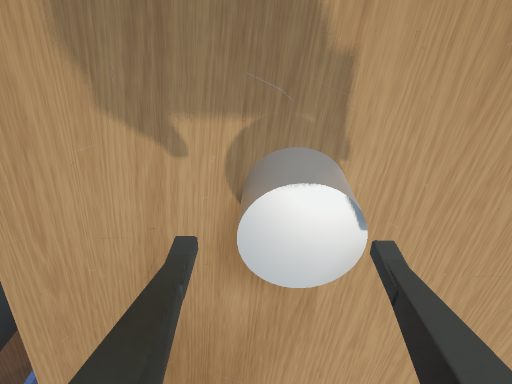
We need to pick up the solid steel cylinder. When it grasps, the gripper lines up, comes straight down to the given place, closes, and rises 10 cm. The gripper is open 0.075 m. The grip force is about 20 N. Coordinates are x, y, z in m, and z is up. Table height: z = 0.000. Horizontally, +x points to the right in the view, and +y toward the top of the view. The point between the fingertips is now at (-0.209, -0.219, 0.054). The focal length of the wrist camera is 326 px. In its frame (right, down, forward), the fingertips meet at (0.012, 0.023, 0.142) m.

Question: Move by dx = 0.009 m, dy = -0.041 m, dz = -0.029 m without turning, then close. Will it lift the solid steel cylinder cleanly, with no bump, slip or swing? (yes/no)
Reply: no
